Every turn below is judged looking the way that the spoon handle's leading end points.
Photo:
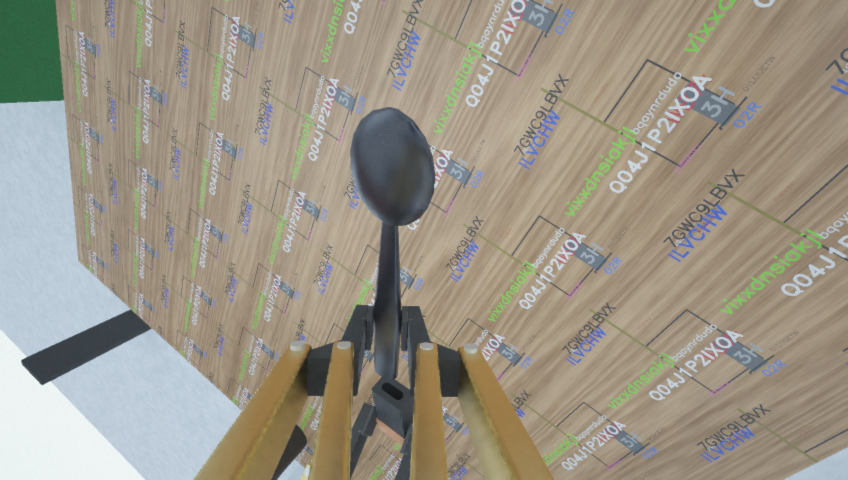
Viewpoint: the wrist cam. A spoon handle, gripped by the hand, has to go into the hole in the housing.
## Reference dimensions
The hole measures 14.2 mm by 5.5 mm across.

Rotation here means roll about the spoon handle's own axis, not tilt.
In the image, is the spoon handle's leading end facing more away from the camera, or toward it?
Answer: away

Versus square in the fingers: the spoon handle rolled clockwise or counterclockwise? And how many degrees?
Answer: clockwise, 22°

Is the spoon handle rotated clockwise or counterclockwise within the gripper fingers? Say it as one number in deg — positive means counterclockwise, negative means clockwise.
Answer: -22
